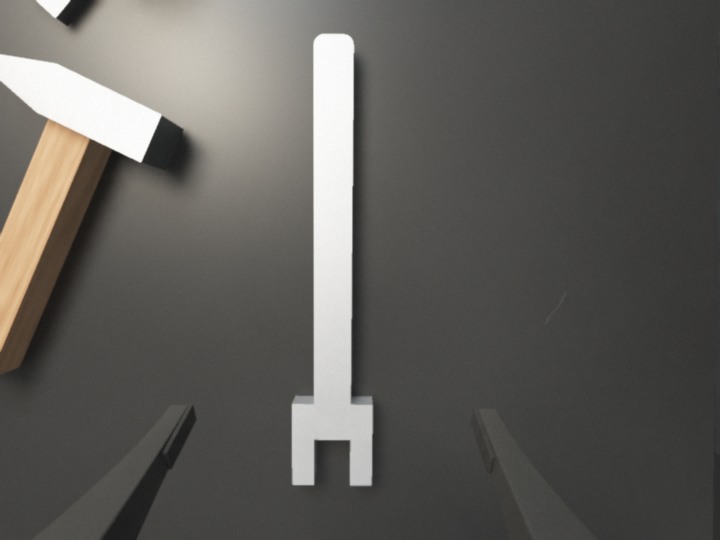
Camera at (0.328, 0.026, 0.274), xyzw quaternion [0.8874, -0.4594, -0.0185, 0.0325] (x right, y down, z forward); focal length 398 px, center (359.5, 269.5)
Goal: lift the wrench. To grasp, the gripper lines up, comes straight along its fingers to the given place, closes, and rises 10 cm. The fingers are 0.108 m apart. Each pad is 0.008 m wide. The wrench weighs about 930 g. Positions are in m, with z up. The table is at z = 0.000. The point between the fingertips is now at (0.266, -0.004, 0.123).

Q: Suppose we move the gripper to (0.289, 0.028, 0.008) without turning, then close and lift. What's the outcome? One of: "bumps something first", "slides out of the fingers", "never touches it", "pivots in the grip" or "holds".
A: holds
